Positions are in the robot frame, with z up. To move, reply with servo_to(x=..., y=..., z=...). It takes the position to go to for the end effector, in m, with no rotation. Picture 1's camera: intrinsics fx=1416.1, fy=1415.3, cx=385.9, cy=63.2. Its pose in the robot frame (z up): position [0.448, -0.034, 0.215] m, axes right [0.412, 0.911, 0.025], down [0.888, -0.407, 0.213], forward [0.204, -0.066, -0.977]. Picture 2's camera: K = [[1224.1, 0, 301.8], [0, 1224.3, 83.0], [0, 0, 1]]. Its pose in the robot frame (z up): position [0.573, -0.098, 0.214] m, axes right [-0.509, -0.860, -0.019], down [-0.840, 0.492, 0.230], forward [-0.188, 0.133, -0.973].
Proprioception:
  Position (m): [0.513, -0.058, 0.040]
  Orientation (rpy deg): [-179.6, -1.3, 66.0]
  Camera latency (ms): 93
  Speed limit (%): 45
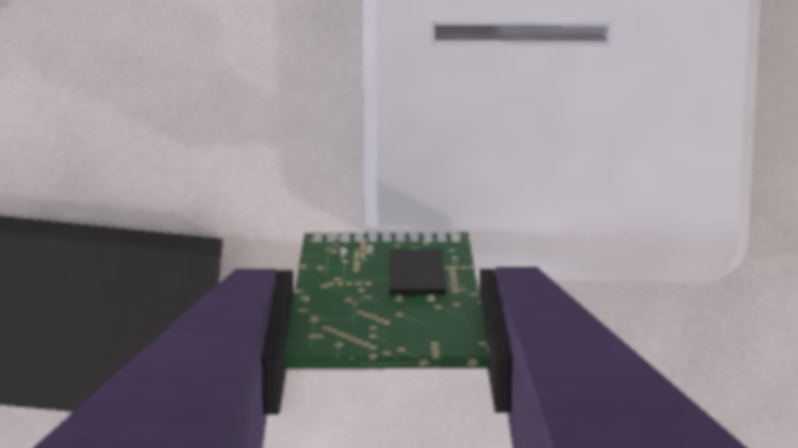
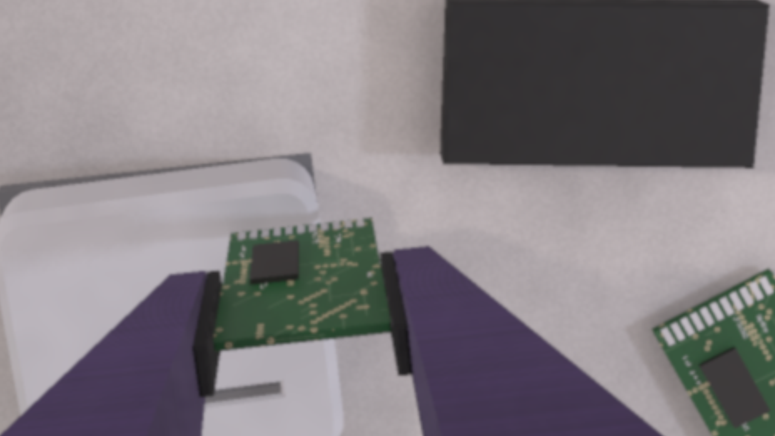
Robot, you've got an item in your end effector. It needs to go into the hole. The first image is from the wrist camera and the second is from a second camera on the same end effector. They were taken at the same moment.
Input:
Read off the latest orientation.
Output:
[-179.6, -1.3, 66.0]
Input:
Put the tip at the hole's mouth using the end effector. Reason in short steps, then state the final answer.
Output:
Now at [0.513, -0.058, 0.040]
Move by [-0.019, 0.030, -0.001]
x: 0.513 - 0.019 = 0.494
y: -0.058 + 0.030 = -0.028
z: 0.040 - 0.001 = 0.039
Answer: servo_to(x=0.494, y=-0.028, z=0.039)
